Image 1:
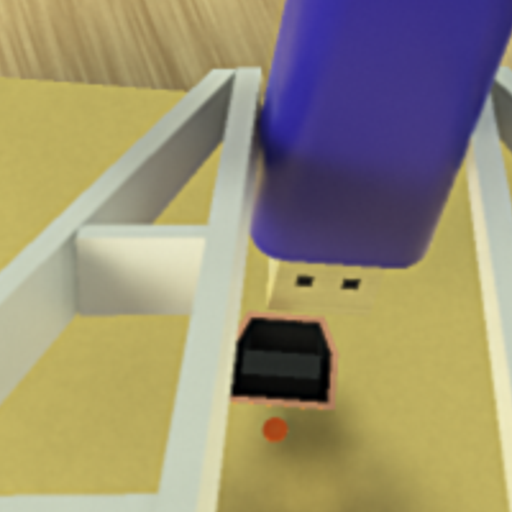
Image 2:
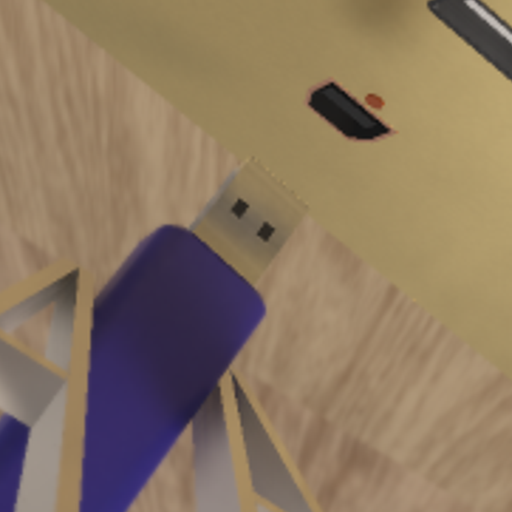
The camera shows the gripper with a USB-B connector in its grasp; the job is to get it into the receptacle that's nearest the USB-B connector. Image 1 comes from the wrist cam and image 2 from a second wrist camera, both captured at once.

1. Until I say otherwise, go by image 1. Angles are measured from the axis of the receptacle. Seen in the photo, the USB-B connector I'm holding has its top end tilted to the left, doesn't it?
No
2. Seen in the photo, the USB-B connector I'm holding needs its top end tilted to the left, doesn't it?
Yes
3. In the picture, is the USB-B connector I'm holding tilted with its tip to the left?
Yes
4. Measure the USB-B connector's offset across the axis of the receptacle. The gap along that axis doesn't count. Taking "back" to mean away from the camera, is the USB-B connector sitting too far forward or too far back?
too far back
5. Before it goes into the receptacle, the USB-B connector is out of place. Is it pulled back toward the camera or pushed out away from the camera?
Pushed out
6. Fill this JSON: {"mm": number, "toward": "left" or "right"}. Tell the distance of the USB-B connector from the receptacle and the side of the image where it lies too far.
{"mm": 3, "toward": "right"}
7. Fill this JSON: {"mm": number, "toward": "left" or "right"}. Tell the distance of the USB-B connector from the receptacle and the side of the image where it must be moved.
{"mm": 3, "toward": "left"}
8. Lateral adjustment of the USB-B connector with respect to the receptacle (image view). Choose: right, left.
Left
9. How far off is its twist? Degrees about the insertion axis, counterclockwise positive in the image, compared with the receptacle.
+4
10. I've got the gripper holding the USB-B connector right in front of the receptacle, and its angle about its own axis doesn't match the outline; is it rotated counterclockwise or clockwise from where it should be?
It's rotated 4° counterclockwise from where it should be.
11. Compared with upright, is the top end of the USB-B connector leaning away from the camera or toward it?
toward
